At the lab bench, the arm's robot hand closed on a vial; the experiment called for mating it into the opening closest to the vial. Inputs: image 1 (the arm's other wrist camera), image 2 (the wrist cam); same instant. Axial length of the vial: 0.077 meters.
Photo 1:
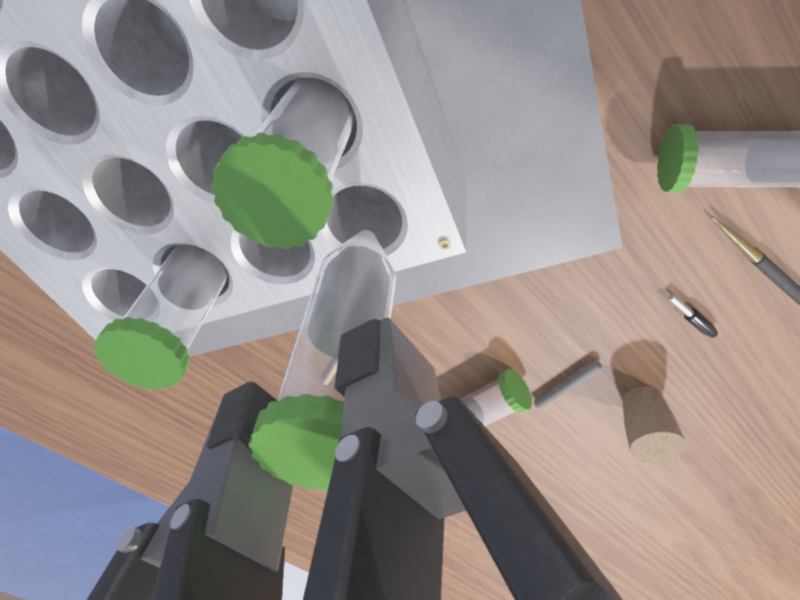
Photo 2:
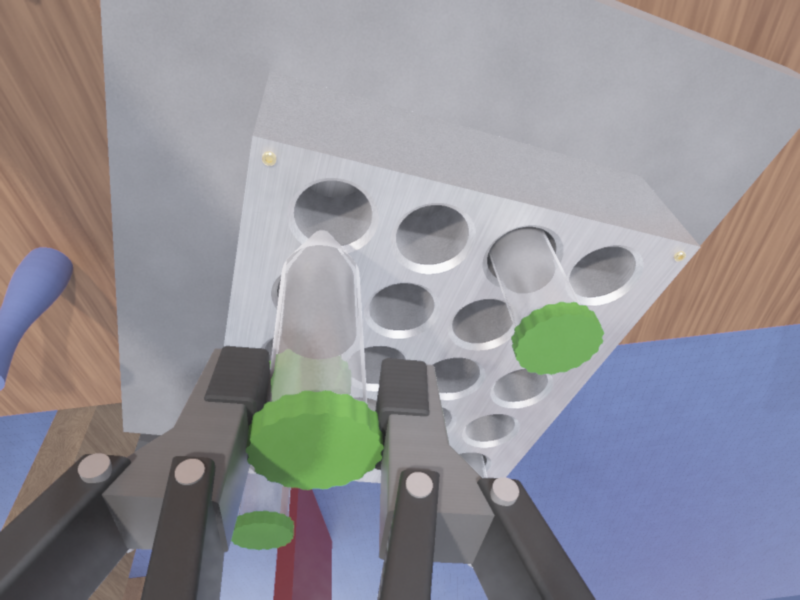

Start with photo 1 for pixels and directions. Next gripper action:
Shift the vial 0.2 cm left and 0.3 cm to the far side. Then push it straight in.
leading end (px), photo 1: x=366, y=237
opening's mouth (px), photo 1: x=363, y=223
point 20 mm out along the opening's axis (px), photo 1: x=353, y=259
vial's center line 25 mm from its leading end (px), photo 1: x=354, y=290
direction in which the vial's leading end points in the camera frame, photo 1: [0.08, -0.67, 0.74]
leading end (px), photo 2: x=322, y=237
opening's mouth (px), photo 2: x=333, y=218
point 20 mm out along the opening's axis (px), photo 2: x=333, y=256
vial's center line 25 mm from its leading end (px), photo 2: x=320, y=289
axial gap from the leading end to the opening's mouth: 1.1 cm
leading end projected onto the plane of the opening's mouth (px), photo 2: x=322, y=218
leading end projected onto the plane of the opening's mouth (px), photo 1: x=371, y=219
